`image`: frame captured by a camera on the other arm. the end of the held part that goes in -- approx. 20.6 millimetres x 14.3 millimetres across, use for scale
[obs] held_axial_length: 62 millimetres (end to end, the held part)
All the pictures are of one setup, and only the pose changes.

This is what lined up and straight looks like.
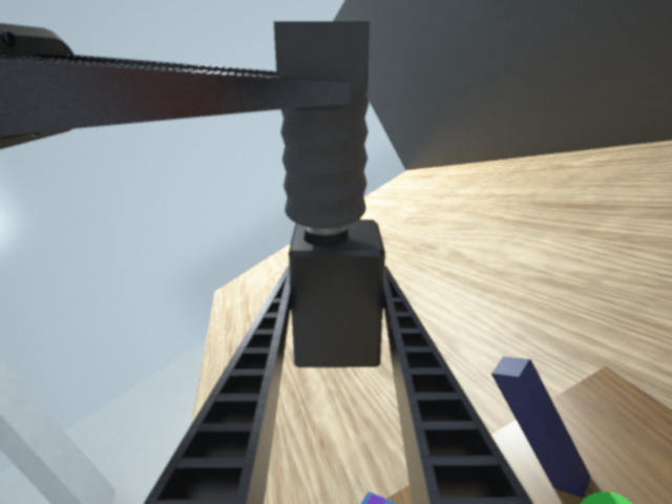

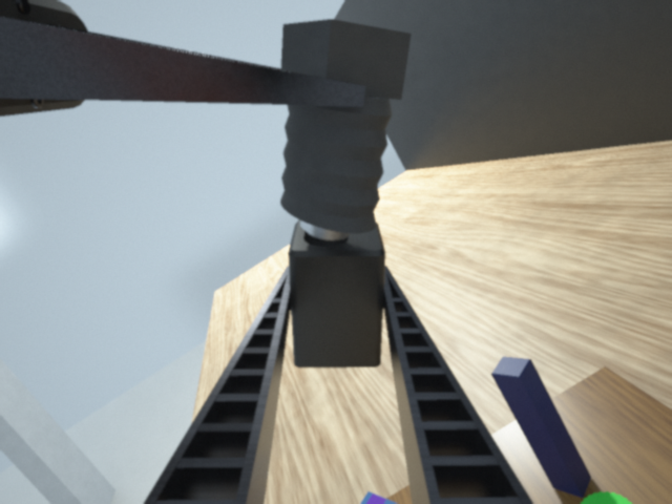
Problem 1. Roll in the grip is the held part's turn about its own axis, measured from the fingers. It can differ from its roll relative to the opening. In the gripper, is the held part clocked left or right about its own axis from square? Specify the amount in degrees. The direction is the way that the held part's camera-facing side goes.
right, 30°
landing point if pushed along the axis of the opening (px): (324,238)

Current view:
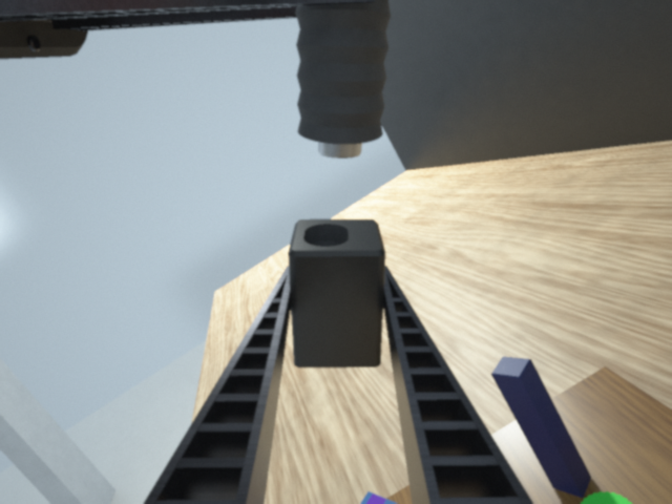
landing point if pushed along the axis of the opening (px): (339,230)

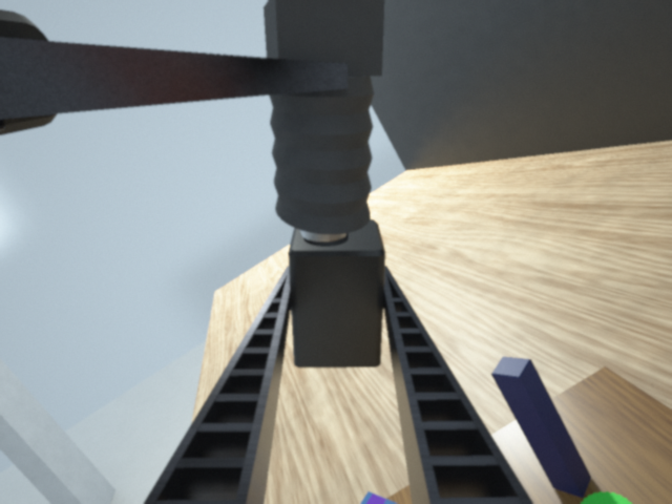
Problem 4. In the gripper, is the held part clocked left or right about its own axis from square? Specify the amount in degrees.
right, 14°
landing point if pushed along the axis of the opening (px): (322,253)

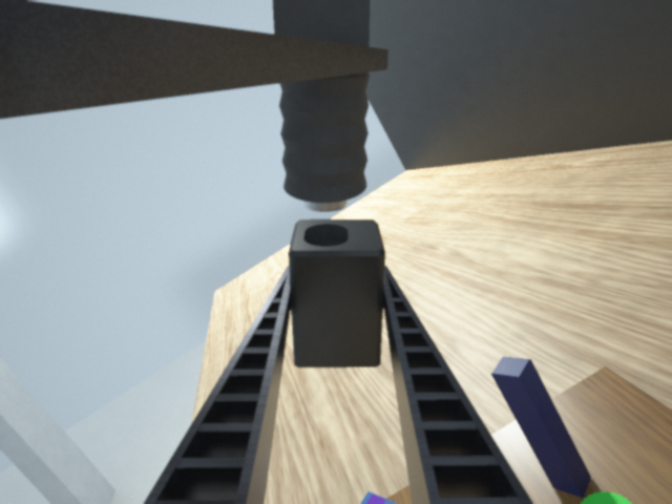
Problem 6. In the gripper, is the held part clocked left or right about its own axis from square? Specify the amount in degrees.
left, 31°
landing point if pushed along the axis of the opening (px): (326,234)

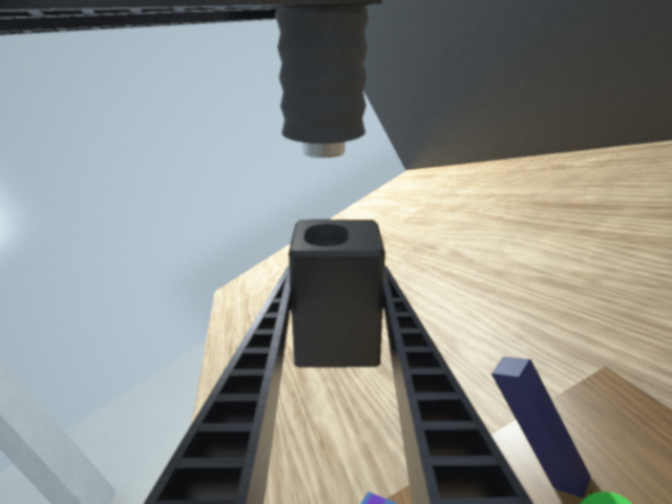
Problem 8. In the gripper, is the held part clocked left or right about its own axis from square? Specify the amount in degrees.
left, 26°
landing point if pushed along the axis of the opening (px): (325,227)

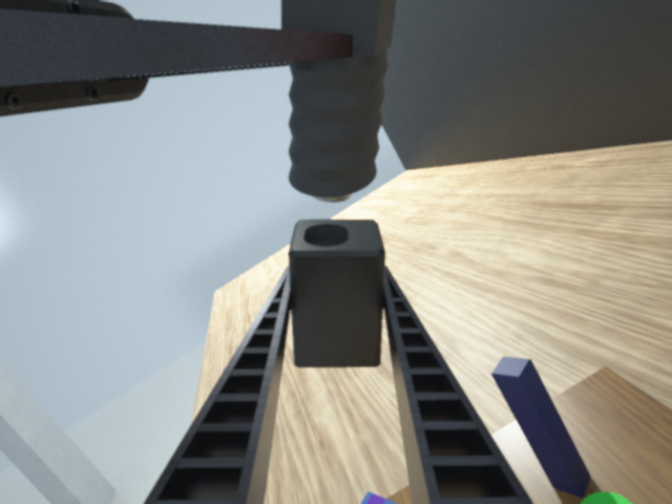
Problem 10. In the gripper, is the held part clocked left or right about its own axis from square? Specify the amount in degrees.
0°
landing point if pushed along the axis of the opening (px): (333,233)

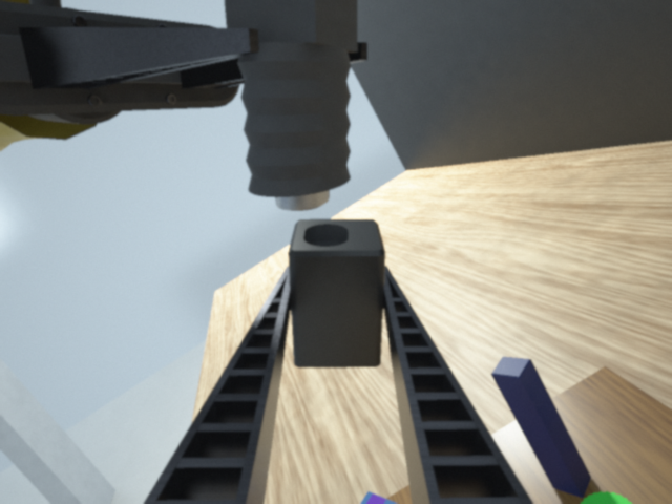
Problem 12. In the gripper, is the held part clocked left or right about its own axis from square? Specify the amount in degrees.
right, 20°
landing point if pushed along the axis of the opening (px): (304,245)
